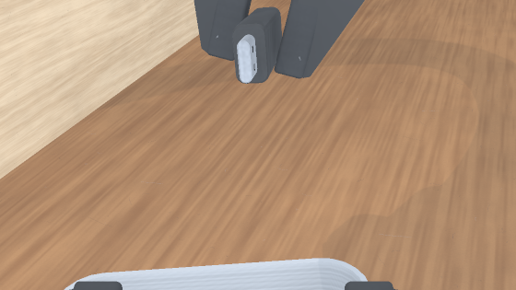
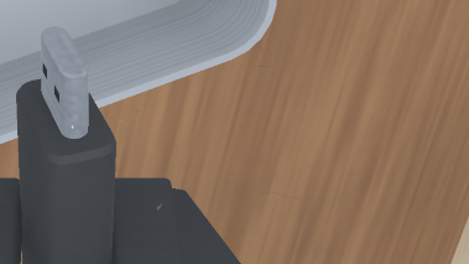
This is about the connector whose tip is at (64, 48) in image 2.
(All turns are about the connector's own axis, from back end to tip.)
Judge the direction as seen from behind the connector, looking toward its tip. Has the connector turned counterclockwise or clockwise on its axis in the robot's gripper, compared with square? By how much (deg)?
18 degrees clockwise
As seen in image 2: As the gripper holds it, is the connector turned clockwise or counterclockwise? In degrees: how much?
18 degrees counterclockwise
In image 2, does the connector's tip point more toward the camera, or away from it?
toward
